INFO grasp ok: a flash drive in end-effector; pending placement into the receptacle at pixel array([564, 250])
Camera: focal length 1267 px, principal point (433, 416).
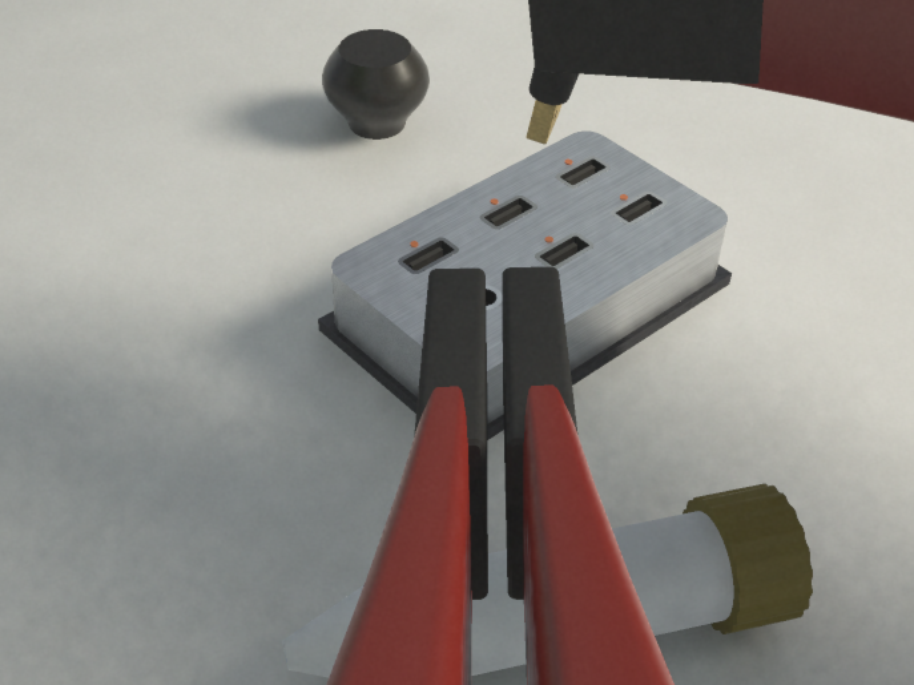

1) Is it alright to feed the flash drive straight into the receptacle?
No. Tilt the flash drive's top 8° to the left and 6° further from the camera, pivoting on its tip. Roll it 32° clockwise, as seen from its top. Shift the flash drive 7.5 mm to the right and 10.7 mm further from the camera. Then slide it straight in.

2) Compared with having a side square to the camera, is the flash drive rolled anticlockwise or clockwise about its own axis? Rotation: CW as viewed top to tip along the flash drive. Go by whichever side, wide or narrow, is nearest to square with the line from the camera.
clockwise
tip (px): (542, 125)
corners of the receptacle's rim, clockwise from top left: (538, 256), (575, 235), (590, 245), (553, 267)
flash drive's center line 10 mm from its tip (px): (553, 87)
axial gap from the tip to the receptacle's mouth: 41.9 mm
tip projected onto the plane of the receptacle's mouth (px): (530, 277)
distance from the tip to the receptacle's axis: 13.1 mm
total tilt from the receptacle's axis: 10°
